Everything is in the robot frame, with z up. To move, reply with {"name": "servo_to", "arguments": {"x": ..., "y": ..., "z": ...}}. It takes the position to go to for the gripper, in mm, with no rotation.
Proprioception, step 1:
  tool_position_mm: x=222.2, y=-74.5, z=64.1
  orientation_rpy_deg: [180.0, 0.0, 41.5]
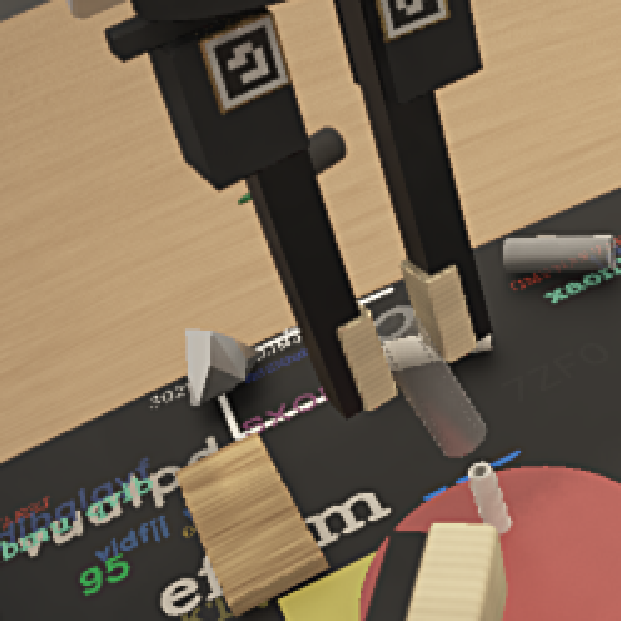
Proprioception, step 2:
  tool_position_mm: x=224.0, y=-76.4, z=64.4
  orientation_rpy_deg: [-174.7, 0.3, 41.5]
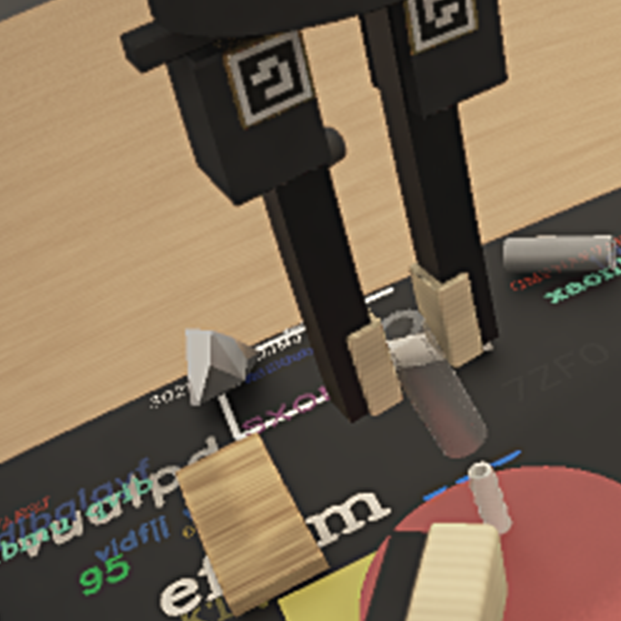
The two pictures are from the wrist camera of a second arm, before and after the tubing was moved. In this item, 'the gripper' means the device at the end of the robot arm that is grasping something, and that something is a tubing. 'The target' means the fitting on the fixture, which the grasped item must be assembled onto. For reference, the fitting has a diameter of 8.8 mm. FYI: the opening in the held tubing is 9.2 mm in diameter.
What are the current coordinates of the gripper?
x=224.0, y=-76.4, z=64.4
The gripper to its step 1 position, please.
{"name": "servo_to", "arguments": {"x": 222.2, "y": -74.5, "z": 64.1}}
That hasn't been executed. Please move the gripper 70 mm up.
{"name": "servo_to", "arguments": {"x": 224.0, "y": -76.4, "z": 134.4}}
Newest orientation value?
[-174.7, 0.3, 41.5]
